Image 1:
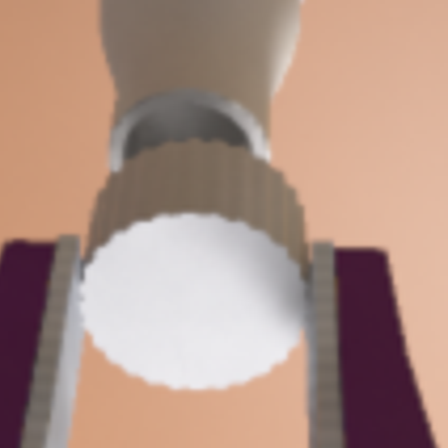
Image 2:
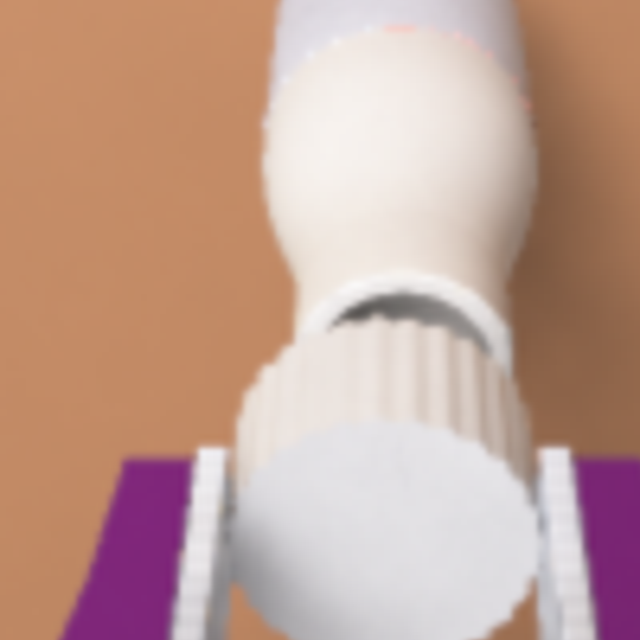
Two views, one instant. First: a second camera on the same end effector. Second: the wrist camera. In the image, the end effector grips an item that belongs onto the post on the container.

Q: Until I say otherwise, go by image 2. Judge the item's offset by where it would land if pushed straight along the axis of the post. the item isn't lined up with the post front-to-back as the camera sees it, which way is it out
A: forward, toward the camera
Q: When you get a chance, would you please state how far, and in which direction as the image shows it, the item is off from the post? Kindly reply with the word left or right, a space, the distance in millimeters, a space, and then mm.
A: left 1.8 mm
